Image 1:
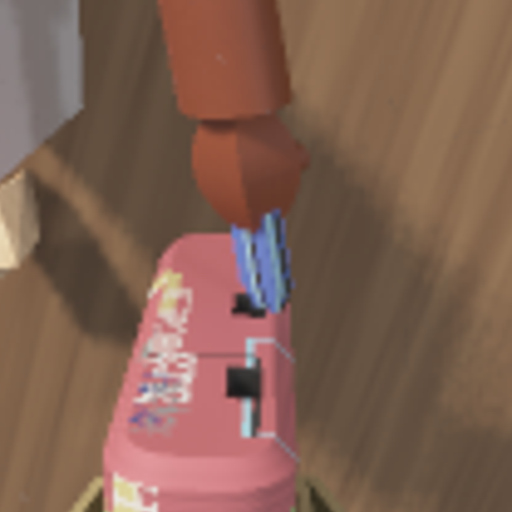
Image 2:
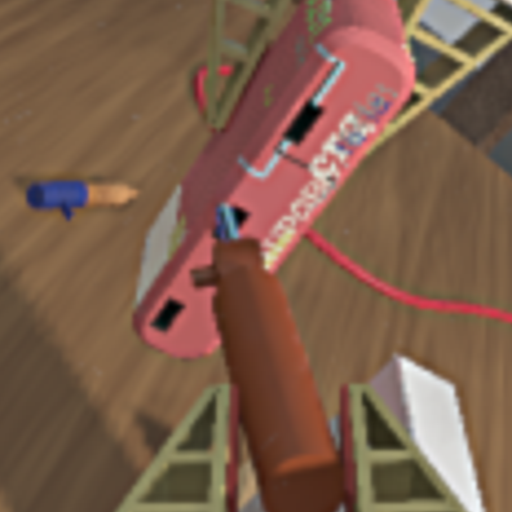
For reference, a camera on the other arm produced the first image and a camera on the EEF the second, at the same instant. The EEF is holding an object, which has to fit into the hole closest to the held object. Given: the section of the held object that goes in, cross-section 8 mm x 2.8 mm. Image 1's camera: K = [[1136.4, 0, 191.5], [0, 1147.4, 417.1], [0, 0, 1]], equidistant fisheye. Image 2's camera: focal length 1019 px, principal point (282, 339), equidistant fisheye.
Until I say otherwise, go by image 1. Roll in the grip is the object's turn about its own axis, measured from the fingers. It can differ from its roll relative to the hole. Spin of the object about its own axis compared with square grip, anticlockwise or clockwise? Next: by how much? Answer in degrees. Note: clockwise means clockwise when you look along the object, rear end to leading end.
Can't tell exactly from this view: somewhere between 15° clockwise and 15° anticlockwise. I'd look again from closer, or from another side.
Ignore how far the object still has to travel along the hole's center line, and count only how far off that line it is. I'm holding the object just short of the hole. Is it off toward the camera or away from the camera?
It's off toward the camera.
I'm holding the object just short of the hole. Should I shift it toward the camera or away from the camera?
I should shift it away from the camera.
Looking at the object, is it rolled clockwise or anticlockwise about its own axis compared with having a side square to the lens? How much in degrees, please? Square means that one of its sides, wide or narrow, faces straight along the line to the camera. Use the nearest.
Unclear from this view: somewhere between 0° and 39° anticlockwise. A closer look or another angle would help.
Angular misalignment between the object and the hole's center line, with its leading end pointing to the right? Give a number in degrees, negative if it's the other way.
10
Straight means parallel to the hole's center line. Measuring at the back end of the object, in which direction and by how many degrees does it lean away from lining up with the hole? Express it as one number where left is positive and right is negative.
+10°
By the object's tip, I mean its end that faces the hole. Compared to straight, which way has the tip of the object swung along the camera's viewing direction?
Away from the camera
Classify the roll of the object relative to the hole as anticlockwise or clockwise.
Anticlockwise
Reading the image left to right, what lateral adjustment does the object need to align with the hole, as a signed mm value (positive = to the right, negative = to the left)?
-2.8 mm
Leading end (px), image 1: (269, 307)
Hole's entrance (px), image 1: (248, 305)
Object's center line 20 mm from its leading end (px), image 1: (245, 164)
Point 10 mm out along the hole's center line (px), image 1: (250, 233)
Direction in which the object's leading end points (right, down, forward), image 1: [0.18, 0.86, 0.48]
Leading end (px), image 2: (222, 214)
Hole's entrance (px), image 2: (230, 225)
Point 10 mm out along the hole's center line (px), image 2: (228, 254)
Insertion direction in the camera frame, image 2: [-0.01, -0.65, 0.76]
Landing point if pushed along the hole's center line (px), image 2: (222, 212)
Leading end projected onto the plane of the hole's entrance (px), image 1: (269, 310)
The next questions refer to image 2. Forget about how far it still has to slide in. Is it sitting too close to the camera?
Yes
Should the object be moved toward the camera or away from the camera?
away from the camera
